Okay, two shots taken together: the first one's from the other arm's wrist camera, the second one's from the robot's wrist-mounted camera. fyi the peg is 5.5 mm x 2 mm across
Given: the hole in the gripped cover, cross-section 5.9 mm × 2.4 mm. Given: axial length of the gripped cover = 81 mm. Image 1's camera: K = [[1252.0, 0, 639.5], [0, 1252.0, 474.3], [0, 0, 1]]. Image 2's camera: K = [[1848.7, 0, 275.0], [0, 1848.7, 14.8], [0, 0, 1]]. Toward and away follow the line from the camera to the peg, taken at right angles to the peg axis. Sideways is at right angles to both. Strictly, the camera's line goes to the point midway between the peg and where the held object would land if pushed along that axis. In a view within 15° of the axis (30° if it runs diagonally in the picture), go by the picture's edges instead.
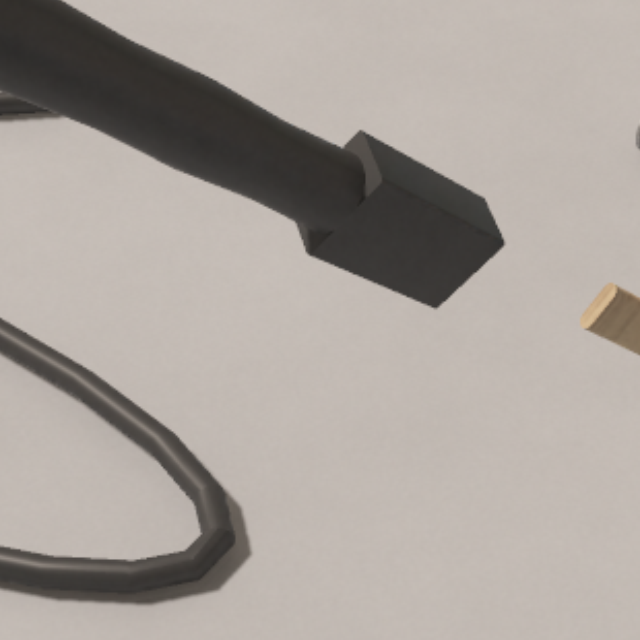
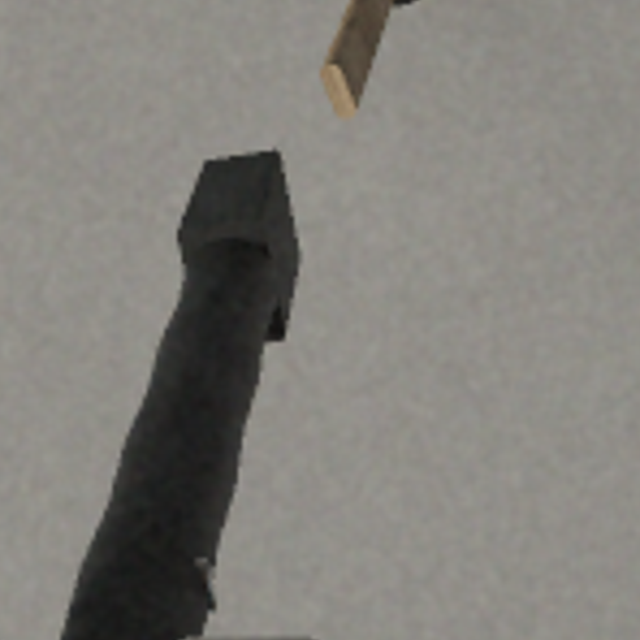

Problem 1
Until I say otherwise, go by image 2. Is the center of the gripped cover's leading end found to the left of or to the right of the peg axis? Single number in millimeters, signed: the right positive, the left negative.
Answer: -3.1

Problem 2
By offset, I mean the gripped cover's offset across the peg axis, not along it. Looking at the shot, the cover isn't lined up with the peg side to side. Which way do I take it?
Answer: Right

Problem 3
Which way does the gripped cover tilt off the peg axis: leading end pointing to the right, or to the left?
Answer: Left

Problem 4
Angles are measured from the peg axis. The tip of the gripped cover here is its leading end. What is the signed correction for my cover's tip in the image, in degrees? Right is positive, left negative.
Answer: 3°

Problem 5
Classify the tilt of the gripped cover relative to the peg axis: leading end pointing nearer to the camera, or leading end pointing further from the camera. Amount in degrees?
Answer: Further, 5 degrees

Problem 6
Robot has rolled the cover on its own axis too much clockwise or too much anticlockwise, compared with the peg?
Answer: clockwise

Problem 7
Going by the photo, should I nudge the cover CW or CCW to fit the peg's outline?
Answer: Nudge it 11° CCW.

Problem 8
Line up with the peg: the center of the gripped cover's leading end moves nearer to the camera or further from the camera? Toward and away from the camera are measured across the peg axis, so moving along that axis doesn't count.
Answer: Nearer

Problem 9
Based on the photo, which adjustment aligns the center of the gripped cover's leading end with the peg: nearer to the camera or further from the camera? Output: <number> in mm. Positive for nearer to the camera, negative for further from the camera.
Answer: 8.6
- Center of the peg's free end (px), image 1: (597, 305)
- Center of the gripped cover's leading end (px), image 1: (461, 254)
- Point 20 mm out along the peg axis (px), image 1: (449, 230)
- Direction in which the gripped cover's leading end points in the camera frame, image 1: [0.57, 0.19, 0.80]
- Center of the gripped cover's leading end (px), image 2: (252, 210)
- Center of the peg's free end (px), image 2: (338, 92)
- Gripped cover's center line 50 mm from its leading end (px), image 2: (167, 508)
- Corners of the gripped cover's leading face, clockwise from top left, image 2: (202, 159), (280, 148), (302, 260), (225, 271)
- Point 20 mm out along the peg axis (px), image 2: (305, 178)
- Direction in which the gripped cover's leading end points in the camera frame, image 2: [0.09, -0.25, 0.96]
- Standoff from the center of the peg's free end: 11.1 mm
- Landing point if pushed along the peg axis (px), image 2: (273, 160)
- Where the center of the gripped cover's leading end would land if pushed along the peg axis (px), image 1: (539, 292)
